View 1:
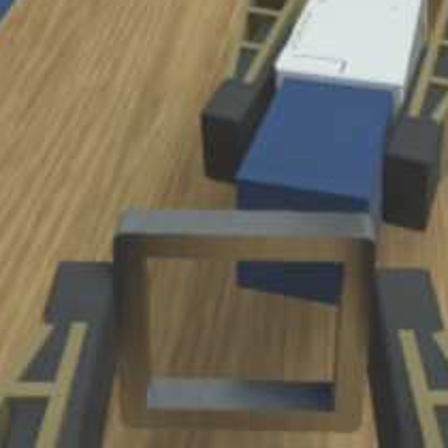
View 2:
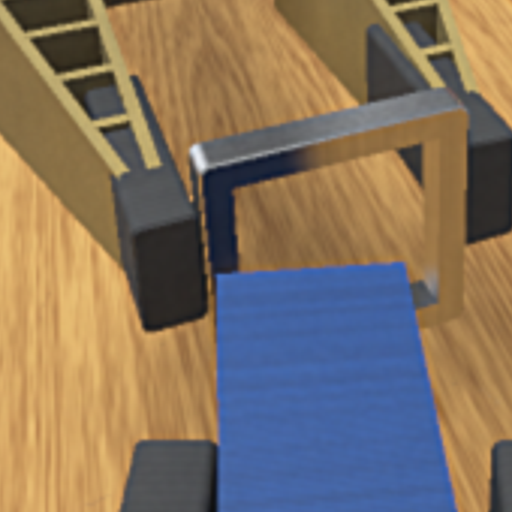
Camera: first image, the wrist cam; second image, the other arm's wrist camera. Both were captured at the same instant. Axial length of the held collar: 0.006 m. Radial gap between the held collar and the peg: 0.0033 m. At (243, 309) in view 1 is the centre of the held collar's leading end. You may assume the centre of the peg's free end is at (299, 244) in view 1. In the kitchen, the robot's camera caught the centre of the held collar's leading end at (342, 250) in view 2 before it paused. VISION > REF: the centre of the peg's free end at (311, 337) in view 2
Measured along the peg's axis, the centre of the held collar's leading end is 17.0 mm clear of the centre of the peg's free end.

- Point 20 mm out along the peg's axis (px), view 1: (273, 326)
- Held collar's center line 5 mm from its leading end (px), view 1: (242, 333)
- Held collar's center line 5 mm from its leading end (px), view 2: (330, 229)
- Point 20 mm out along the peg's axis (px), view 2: (300, 235)
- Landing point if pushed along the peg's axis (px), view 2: (355, 338)
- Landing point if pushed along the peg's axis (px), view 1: (268, 242)
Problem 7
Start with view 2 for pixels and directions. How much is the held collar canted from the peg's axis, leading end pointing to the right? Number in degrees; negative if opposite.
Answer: 15
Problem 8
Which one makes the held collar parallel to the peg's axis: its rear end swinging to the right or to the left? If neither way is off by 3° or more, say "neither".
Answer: Right
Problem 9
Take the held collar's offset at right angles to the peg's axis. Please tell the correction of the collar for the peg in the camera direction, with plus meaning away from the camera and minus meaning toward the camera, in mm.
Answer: -1.3 mm
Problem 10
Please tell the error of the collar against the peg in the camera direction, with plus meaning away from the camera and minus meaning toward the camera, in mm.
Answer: +1.3 mm
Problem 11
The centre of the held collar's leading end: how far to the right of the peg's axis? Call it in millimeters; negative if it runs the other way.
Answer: 5.8
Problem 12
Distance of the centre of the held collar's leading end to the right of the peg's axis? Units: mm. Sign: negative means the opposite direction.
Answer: 5.8
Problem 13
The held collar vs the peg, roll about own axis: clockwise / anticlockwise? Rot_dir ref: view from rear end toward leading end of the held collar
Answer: Clockwise
